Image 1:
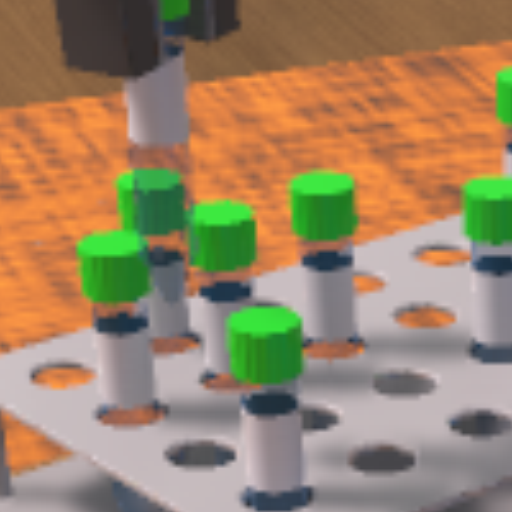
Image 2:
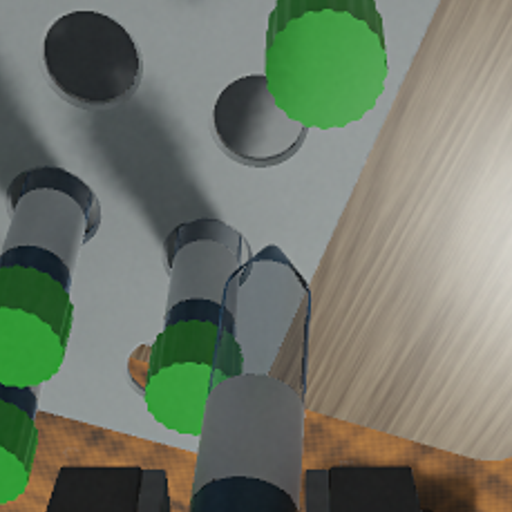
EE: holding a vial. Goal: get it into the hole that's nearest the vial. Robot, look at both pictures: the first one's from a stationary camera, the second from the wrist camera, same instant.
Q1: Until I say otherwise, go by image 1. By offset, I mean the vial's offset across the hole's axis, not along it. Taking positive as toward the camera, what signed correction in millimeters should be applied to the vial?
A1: -1 mm
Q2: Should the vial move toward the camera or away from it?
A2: away
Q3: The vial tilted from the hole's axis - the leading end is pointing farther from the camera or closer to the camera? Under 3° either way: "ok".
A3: ok
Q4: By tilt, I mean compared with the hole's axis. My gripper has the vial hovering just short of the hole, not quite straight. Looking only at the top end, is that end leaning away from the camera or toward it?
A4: Away from the camera.
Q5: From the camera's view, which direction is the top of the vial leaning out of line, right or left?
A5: Right
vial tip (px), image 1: [171, 301]
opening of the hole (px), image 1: [202, 452]
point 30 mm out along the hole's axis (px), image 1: [188, 309]
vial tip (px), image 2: [272, 254]
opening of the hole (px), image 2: [258, 121]
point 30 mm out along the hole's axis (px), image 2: [252, 231]
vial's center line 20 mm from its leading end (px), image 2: [261, 348]
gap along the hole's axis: 32 mm
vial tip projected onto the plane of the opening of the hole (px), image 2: [276, 134]
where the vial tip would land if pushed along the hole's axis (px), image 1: [186, 455]
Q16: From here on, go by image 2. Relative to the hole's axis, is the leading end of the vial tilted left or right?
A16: right
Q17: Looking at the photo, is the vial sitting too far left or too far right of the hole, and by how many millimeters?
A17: Too far right, 3 mm
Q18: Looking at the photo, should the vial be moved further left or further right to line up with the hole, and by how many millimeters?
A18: Further left, 3 mm
